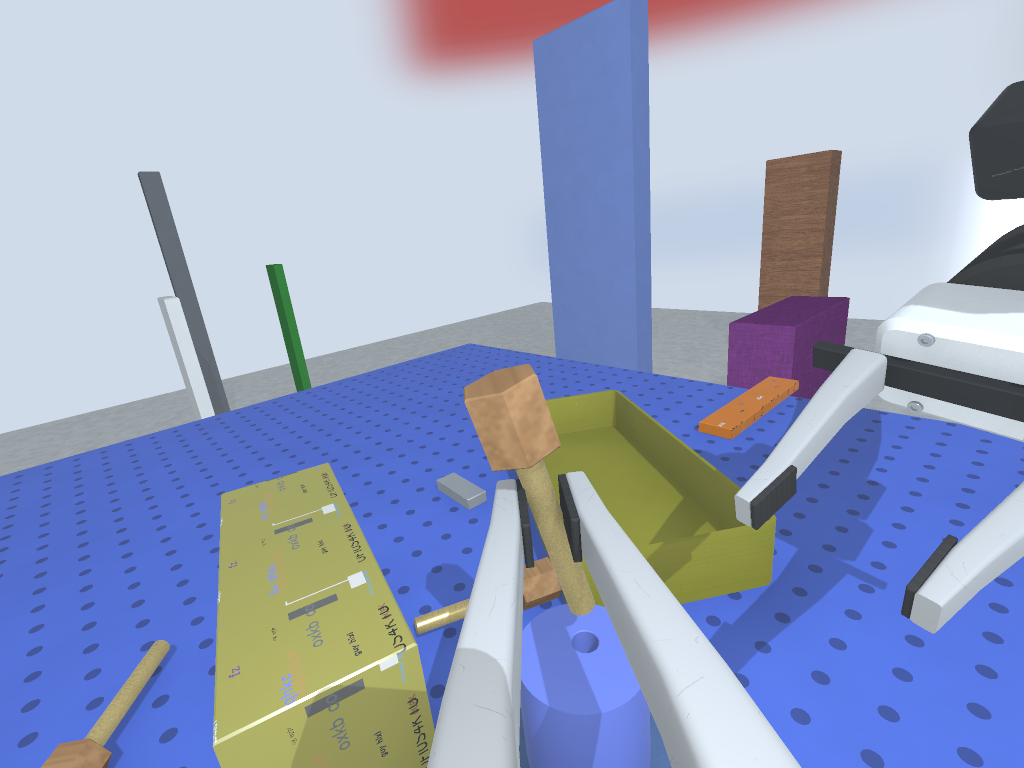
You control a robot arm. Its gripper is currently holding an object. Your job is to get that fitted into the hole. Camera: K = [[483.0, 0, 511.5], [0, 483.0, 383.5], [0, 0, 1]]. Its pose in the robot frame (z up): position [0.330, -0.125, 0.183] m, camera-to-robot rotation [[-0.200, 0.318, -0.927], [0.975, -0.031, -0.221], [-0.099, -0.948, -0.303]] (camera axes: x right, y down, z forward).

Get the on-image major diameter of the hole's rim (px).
27 px
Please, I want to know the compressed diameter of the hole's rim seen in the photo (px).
21 px
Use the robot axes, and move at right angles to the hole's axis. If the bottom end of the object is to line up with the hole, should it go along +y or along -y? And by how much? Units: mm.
0 mm
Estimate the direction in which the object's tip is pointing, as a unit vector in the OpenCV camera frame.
[0.33, 0.90, 0.30]
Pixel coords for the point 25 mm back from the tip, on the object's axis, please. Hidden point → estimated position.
[557, 538]
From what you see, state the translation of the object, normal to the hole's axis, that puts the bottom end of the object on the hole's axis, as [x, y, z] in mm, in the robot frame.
[0.0, 0.0, 0.0]
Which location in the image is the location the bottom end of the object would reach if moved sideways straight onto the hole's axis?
[582, 607]
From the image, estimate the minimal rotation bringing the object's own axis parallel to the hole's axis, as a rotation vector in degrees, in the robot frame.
[-13, -4, 0]
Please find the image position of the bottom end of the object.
[582, 607]
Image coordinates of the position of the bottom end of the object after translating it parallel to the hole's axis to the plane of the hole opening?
[585, 641]
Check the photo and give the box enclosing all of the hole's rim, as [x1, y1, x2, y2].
[571, 630, 598, 652]
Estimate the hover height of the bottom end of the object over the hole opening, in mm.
13 mm
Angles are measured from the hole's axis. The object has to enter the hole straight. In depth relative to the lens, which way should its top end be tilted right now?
Away from the lens
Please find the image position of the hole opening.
[585, 641]
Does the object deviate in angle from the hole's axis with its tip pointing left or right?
Right
